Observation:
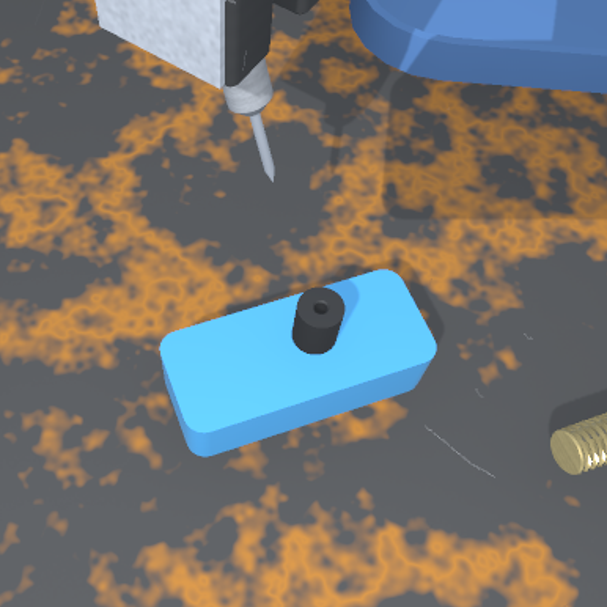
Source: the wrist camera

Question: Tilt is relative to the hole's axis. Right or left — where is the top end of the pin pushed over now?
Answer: It is pushed over to the left.
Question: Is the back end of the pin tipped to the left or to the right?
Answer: left
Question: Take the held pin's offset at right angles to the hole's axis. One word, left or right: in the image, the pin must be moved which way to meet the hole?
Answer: right
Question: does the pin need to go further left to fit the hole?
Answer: no
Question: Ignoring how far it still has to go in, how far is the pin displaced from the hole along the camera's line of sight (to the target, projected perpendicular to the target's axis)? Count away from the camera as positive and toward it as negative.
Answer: +17.9 mm
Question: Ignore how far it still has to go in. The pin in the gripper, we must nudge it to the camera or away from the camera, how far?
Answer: To the camera, 17.9 mm.
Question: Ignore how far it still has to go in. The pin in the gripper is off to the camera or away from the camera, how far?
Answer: Away from the camera, 17.9 mm.
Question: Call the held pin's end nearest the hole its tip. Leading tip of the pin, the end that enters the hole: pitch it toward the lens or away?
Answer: Away
